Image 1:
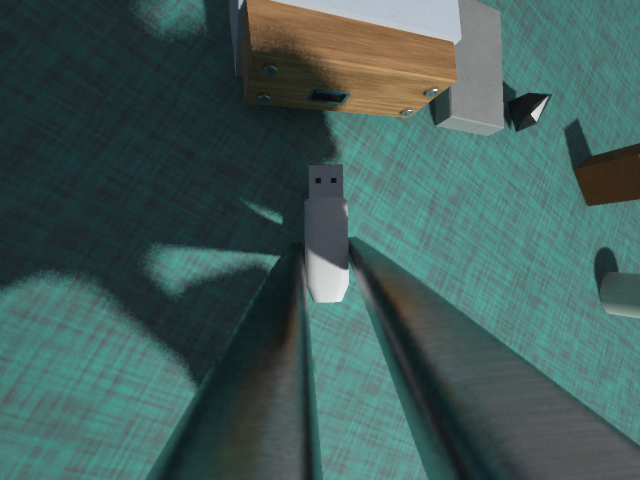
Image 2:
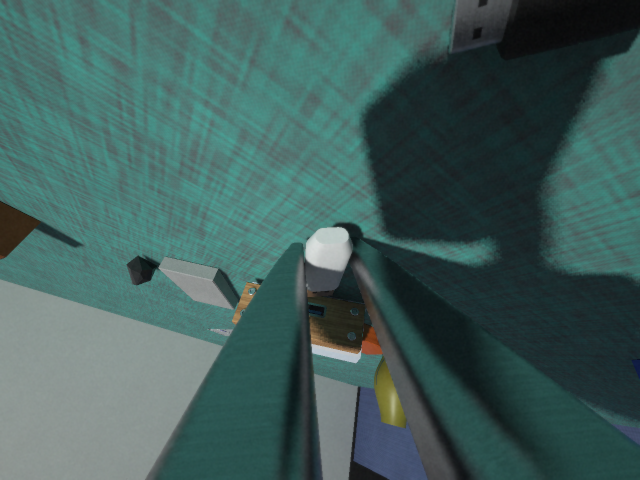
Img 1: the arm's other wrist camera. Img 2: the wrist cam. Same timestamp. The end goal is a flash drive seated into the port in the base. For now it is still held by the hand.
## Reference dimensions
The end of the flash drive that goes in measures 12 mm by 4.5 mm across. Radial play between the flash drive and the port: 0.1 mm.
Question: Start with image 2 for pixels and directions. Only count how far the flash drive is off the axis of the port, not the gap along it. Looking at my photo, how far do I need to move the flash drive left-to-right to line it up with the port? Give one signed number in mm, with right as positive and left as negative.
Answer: -3.6 mm
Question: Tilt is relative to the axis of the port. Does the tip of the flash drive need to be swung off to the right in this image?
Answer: Yes.
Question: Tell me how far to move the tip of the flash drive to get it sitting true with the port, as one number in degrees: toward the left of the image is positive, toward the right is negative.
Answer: -5.2°
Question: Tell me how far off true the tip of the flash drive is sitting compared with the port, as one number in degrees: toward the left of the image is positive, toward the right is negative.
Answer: 5.2°
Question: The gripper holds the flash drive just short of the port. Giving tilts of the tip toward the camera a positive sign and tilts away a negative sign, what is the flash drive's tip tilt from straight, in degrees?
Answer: -1.5°
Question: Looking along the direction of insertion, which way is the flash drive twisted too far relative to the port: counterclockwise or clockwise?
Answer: counterclockwise
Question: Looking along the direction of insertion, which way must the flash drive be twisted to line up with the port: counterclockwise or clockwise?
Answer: clockwise
